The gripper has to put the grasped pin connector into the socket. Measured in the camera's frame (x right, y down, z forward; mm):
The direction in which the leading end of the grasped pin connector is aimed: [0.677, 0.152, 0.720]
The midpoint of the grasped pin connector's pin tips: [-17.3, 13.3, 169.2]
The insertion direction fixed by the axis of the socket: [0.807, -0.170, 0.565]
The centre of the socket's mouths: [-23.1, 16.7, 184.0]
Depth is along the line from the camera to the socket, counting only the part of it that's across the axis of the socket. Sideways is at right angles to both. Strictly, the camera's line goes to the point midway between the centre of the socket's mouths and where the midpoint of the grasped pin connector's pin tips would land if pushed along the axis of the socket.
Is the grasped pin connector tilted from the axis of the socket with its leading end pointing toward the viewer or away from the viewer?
Away
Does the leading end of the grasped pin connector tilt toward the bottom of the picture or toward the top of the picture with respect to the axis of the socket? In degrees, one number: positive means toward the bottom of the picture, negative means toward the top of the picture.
16
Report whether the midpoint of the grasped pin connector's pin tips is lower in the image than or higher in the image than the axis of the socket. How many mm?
Higher, 1.2 mm
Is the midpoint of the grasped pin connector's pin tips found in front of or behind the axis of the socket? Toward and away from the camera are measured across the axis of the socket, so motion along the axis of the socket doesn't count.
In front
